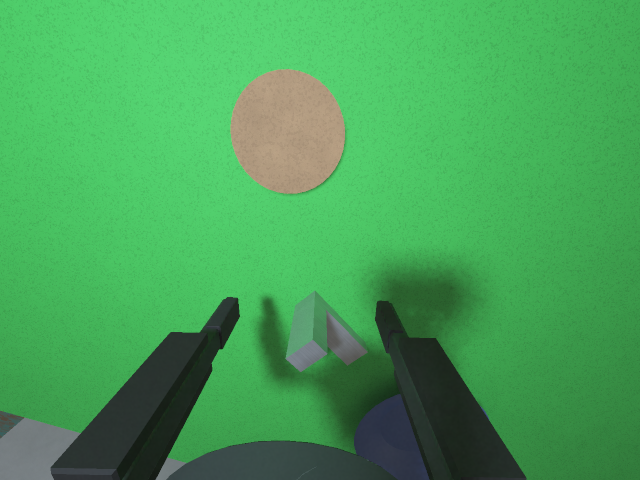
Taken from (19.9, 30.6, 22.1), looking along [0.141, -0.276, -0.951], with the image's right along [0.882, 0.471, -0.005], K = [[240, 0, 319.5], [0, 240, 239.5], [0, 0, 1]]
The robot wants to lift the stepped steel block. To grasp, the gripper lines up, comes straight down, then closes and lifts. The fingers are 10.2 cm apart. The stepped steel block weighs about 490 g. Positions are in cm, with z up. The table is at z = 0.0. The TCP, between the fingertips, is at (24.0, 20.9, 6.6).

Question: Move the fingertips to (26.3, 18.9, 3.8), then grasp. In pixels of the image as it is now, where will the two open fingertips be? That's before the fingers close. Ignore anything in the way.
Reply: (266, 316) and (379, 318)

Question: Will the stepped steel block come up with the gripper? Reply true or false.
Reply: false

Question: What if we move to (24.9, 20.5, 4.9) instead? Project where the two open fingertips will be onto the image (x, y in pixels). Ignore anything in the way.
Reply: (253, 303) and (377, 306)

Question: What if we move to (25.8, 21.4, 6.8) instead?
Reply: (263, 314) and (400, 317)

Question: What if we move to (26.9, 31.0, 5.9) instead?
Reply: (339, 205) and (490, 209)

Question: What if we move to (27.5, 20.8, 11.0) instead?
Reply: (270, 375) and (442, 379)

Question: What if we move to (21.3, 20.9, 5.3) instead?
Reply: (213, 284) and (343, 287)

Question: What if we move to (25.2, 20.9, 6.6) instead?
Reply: (254, 313) and (389, 317)

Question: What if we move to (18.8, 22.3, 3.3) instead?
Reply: (201, 245) and (323, 248)

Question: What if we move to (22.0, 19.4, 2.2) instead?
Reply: (228, 283) and (338, 286)
